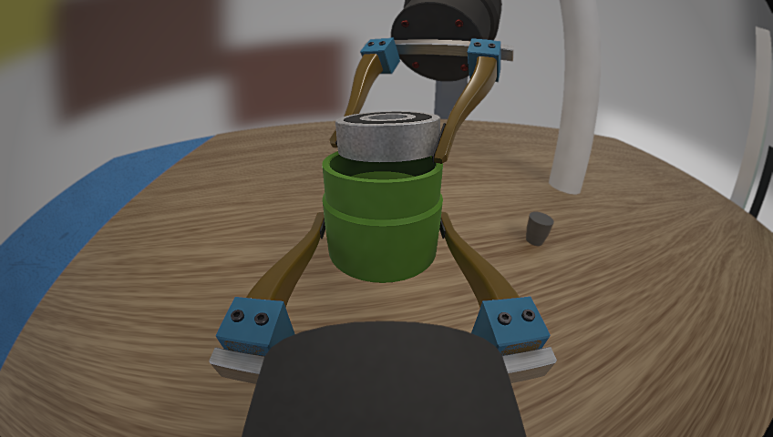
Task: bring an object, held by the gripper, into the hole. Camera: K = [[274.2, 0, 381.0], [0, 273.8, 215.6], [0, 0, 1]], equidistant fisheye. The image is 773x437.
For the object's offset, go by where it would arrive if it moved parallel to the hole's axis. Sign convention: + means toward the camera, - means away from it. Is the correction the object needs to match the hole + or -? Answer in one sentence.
The correction is +.
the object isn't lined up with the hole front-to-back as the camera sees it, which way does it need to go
forward, toward the camera
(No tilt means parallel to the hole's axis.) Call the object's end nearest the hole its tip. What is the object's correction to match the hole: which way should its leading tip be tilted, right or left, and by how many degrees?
Left, 2.5 degrees
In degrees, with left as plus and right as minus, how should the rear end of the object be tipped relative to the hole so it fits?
-2.5°
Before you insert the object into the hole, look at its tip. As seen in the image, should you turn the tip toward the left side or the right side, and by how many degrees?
The left side, 2.5 degrees
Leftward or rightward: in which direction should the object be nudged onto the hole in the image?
Leftward
